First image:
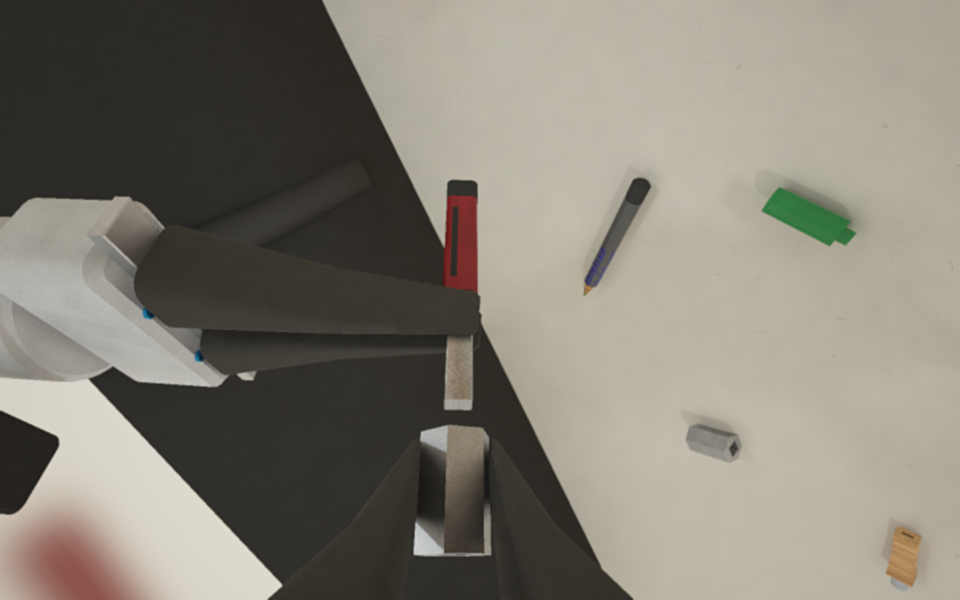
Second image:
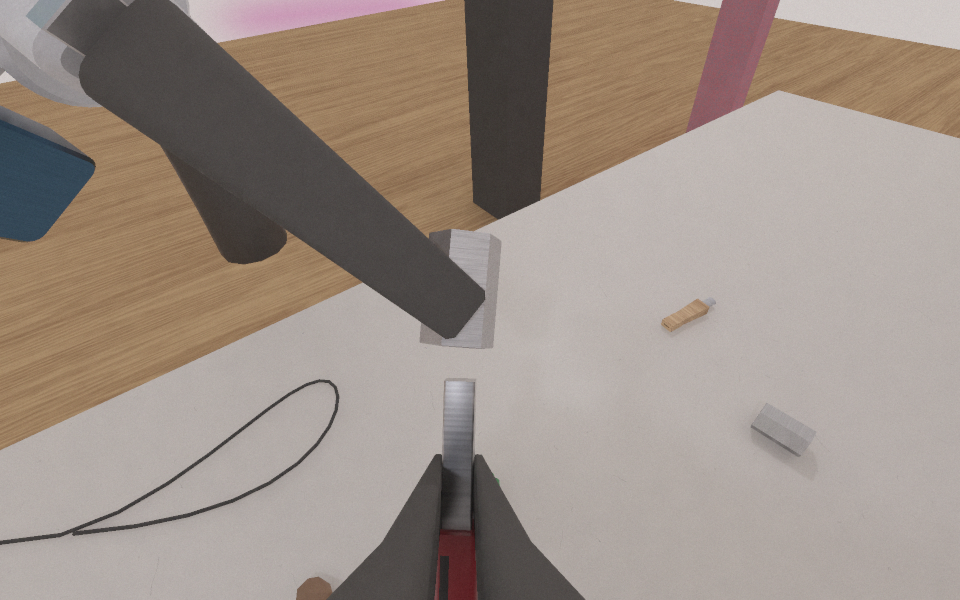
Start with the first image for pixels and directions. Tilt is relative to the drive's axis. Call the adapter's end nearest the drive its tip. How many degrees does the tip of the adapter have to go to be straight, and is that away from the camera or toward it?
3°, away from the camera
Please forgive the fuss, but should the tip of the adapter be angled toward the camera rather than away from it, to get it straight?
No
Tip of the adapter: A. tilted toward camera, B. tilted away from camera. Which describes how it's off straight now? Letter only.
A
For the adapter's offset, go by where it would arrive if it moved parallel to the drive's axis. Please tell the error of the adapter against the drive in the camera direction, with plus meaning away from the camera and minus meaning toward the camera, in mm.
-1 mm
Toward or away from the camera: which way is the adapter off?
Toward the camera
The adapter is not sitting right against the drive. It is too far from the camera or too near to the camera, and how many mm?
Too near to the camera, by 1 mm.
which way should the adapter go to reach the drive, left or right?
right
